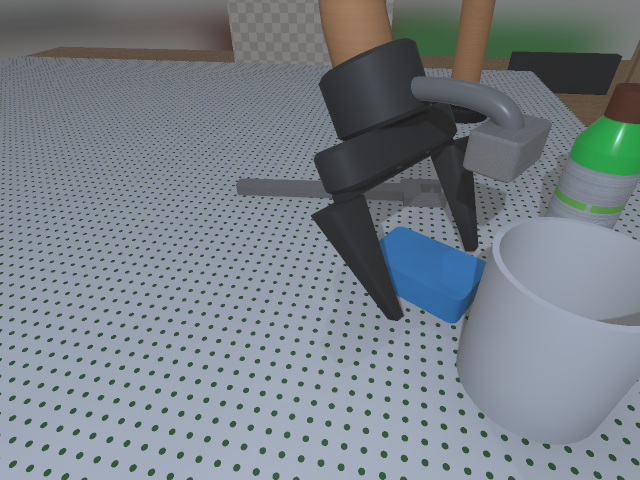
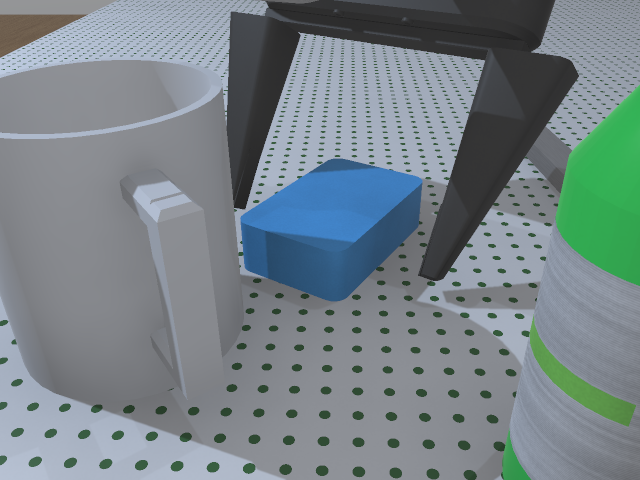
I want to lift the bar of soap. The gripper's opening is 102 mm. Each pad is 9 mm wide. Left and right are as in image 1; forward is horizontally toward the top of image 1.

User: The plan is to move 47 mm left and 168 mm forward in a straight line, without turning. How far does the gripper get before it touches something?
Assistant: About 45 mm
